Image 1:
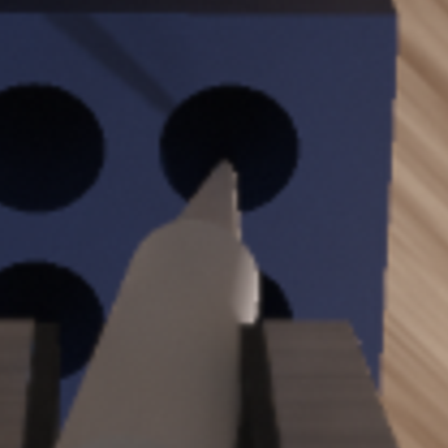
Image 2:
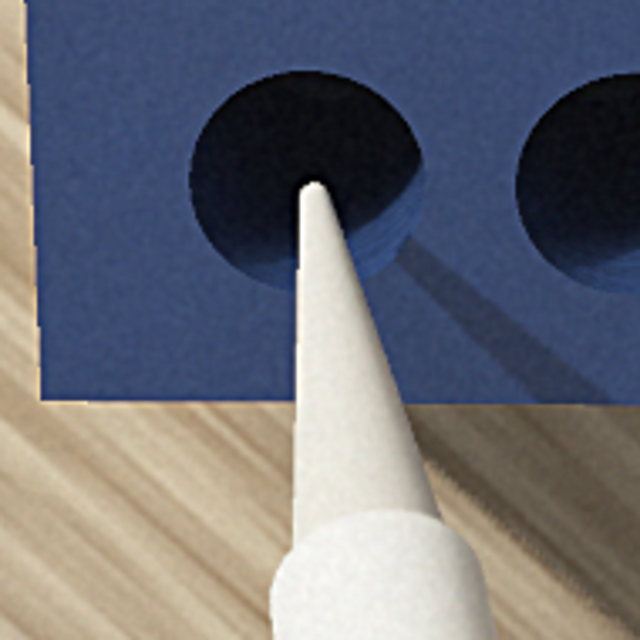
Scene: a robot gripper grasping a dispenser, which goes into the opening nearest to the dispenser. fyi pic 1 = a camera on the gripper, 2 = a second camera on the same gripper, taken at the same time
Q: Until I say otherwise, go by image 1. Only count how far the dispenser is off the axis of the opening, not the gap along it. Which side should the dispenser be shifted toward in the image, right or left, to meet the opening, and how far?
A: Right, 0.8 mm

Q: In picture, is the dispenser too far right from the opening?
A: No

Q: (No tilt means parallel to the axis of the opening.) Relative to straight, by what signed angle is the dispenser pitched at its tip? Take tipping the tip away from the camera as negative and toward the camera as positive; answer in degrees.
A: -11°

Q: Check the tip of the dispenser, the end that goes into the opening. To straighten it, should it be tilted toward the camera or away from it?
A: Toward the camera

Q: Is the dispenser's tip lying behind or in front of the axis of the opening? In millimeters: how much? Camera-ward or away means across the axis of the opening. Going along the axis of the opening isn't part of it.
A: behind, 0.6 mm

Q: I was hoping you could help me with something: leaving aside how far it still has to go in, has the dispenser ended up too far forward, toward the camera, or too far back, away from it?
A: back
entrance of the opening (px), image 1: (228, 150)
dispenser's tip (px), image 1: (225, 169)
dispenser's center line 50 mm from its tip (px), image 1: (190, 293)
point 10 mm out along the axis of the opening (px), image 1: (233, 183)
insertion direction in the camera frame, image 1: [0.00, -0.27, 0.96]
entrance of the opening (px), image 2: (307, 182)
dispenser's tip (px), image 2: (314, 195)
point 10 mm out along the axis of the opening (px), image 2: (301, 231)
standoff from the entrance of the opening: 4.5 mm
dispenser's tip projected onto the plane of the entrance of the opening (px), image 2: (316, 174)
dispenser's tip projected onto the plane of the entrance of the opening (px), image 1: (223, 155)
